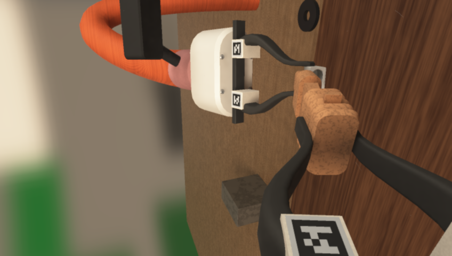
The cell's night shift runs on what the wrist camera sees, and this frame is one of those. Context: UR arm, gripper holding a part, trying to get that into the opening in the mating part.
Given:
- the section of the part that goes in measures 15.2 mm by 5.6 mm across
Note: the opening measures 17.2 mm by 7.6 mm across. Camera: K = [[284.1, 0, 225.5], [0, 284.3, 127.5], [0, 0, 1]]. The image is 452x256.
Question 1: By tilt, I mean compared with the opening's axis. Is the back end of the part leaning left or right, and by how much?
Right, 3°

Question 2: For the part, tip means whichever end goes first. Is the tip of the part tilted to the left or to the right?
The tip is tilted to the left.

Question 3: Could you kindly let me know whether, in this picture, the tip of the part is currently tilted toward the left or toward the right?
The tip is tilted toward the left.

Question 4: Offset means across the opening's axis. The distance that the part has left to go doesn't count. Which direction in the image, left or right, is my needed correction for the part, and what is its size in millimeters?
Right, 16 mm

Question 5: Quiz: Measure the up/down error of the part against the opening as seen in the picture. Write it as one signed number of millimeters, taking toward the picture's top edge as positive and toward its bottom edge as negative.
+2 mm

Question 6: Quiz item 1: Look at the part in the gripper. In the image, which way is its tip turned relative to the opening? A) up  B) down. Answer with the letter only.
A

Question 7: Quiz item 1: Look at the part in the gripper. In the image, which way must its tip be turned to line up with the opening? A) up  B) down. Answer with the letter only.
B
